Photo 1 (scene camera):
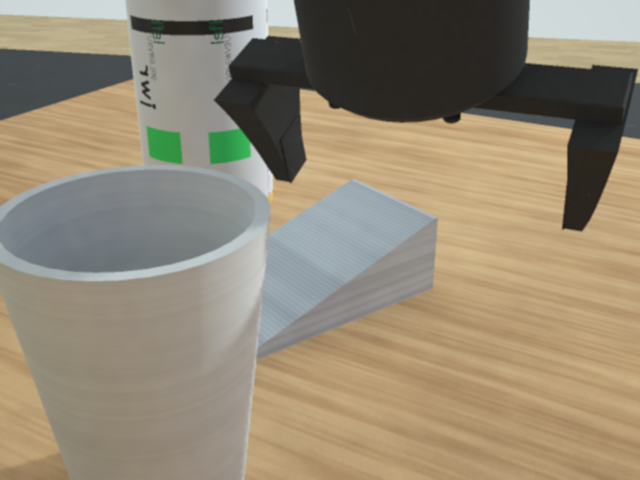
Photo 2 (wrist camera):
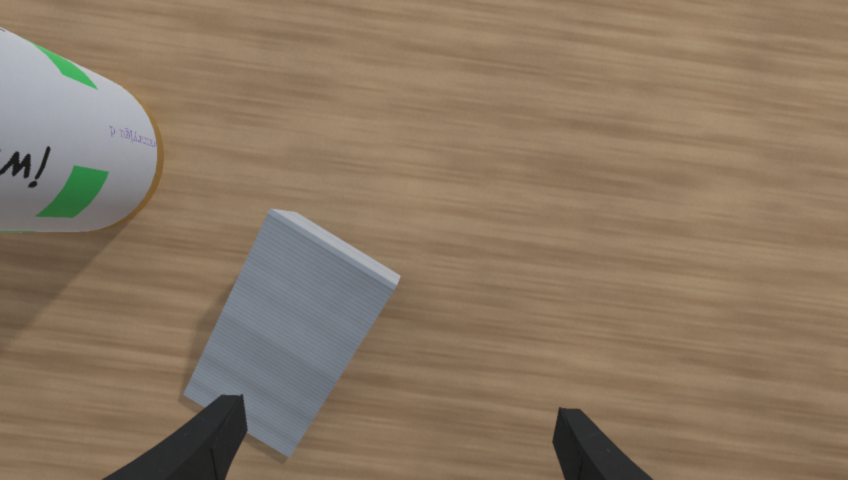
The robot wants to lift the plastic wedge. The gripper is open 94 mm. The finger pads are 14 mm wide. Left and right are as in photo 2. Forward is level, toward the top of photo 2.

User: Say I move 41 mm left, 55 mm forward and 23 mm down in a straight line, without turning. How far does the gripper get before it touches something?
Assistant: All the way
